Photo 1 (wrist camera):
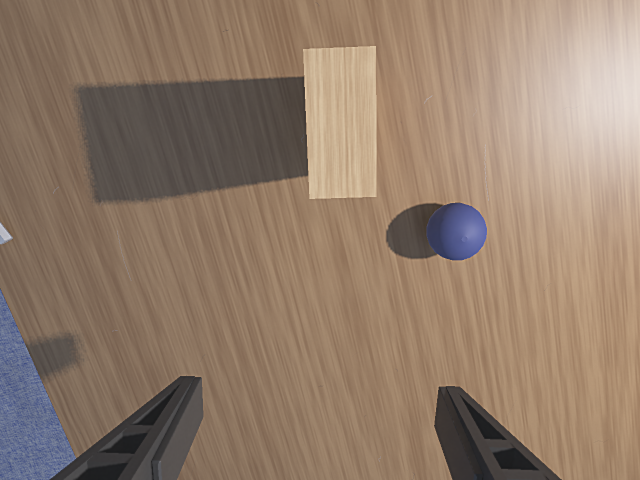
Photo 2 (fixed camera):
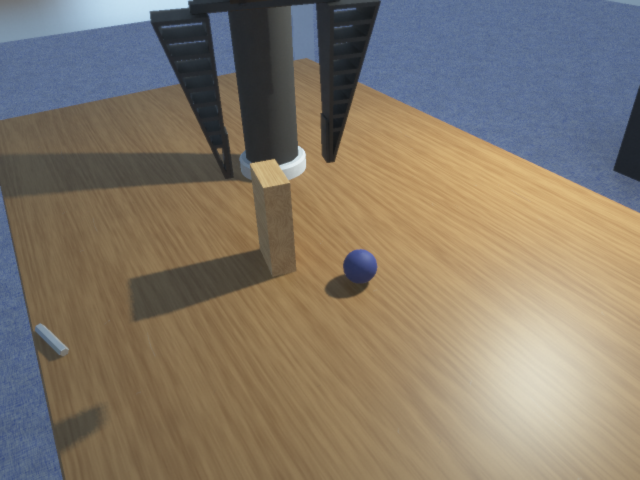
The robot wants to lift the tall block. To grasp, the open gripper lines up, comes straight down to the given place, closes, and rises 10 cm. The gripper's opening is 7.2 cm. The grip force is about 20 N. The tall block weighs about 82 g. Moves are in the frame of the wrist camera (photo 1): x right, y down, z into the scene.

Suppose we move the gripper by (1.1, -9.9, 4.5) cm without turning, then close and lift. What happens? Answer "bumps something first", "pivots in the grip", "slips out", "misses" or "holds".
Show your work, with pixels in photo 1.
Open fingertips: (258, 117) and (434, 123)
Their height above the table: 8.0 cm
Way in: clear.
The fingers overlap it by 2.3 cm from their tips.
Width at the pads: 2.5 cm
Once gripped, the pads press on it head-on.
Weight: about 82 g
Center of mass: (338, 124), 0.2 cm horizontally from the middle of where it's gripped
The pads can hold that.
Answer: holds
